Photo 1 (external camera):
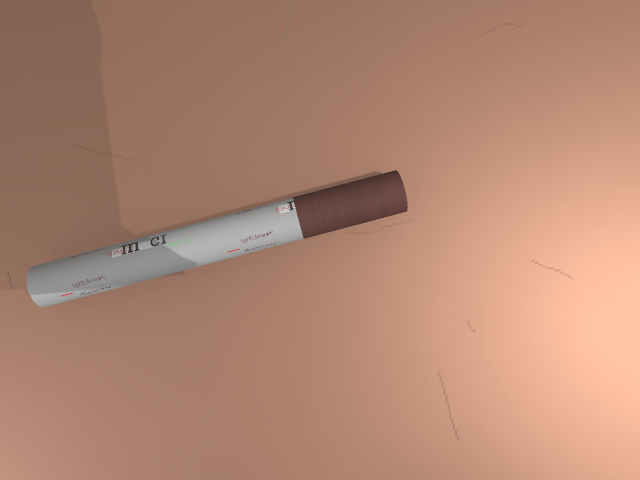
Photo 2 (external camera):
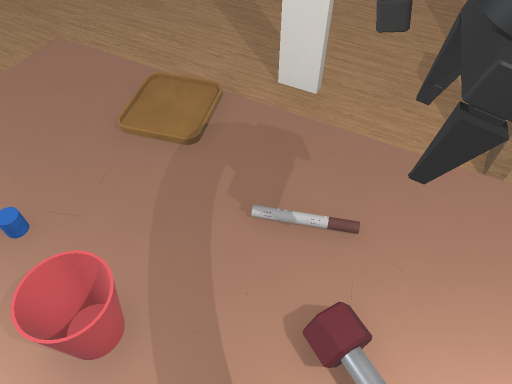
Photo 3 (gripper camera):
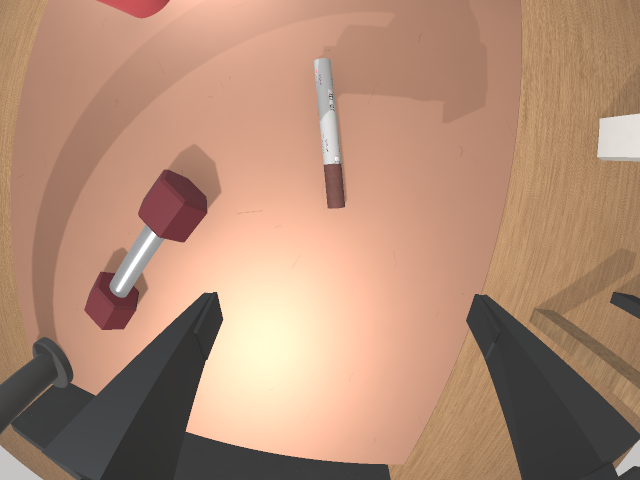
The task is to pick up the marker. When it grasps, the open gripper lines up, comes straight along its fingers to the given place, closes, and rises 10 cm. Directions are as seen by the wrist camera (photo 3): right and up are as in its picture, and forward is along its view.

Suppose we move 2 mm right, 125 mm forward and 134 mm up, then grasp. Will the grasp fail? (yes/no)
yes

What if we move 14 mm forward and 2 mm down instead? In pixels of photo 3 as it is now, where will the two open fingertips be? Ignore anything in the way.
[230, 304] and [456, 306]

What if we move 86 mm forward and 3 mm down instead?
[260, 283] and [412, 285]
